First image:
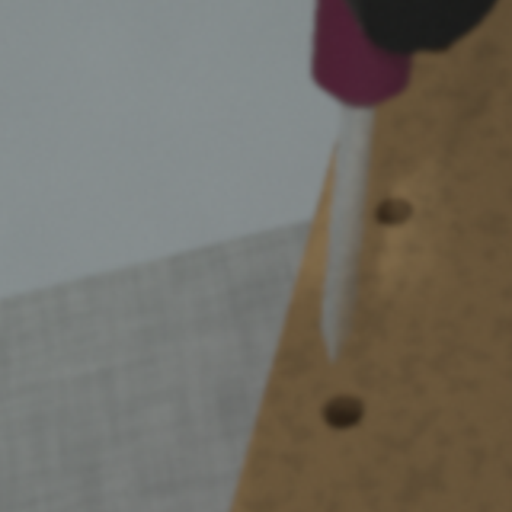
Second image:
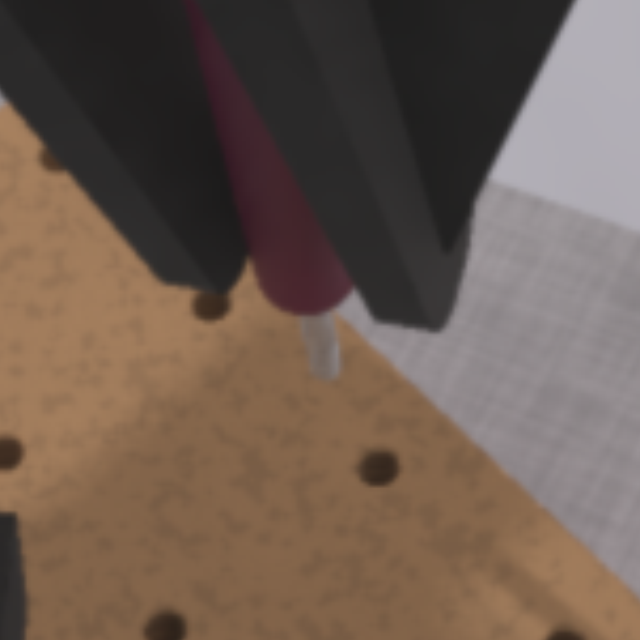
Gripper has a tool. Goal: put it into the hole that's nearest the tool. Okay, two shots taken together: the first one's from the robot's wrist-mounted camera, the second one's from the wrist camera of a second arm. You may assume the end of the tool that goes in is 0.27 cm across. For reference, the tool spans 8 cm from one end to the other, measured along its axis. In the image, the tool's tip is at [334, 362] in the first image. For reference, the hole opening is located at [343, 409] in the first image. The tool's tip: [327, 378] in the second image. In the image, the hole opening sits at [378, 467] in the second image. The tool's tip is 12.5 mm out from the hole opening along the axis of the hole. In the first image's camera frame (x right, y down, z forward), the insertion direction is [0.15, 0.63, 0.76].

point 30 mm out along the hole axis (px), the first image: [280, 200]
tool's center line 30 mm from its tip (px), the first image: [360, 70]
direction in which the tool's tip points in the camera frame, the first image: [-0.09, 0.78, 0.62]
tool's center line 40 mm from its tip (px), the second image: [298, 215]
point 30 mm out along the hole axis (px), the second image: [359, 262]
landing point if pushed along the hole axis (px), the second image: [337, 457]
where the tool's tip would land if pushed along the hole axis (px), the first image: [357, 441]
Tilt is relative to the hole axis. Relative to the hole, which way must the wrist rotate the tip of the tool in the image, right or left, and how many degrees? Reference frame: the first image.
Right, 16 degrees
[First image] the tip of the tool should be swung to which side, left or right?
right
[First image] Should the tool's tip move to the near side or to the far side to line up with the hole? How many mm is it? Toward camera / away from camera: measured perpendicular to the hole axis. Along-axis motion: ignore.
far side, 4 mm
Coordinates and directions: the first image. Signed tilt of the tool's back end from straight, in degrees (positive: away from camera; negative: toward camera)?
+9°
